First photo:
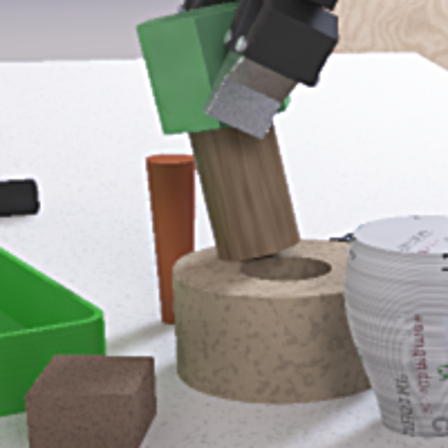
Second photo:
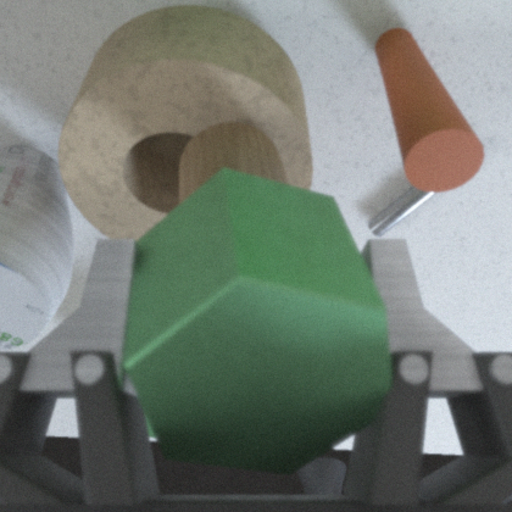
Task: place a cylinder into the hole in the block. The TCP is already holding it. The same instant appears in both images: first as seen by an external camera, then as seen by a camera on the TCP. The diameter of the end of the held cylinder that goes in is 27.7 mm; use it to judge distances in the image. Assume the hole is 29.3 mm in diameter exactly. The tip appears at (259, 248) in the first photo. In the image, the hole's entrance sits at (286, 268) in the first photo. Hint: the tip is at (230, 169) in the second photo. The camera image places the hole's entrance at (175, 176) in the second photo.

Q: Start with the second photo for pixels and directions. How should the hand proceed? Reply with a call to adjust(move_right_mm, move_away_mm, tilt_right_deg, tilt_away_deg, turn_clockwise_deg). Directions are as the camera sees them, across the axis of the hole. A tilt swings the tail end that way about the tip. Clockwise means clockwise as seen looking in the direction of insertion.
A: adjust(-15.0, 6.6, -5, 11, 0)
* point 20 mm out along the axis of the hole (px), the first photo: (284, 207)
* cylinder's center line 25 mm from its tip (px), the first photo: (242, 174)
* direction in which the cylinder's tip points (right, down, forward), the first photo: [0.19, 0.94, 0.29]
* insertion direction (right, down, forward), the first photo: [-0.02, 0.94, 0.33]
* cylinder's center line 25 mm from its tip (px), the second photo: (238, 217)
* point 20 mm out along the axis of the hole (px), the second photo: (167, 223)
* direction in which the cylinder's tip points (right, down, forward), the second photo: [-0.11, -0.51, 0.85]
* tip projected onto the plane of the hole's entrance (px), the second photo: (230, 163)
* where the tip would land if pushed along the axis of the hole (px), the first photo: (260, 257)

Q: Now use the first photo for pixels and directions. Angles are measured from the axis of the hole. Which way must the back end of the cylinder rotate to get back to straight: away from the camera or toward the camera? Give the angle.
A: Toward the camera, 3°
